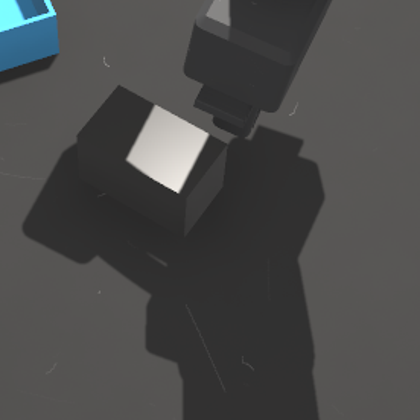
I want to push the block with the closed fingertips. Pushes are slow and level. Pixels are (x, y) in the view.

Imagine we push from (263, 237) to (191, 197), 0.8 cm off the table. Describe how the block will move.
It slides along with almost no turn.
